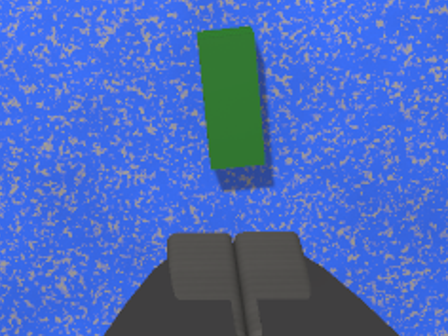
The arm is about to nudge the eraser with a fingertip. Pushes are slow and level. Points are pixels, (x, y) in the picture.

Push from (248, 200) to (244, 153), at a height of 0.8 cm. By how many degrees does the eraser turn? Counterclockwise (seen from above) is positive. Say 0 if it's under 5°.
0
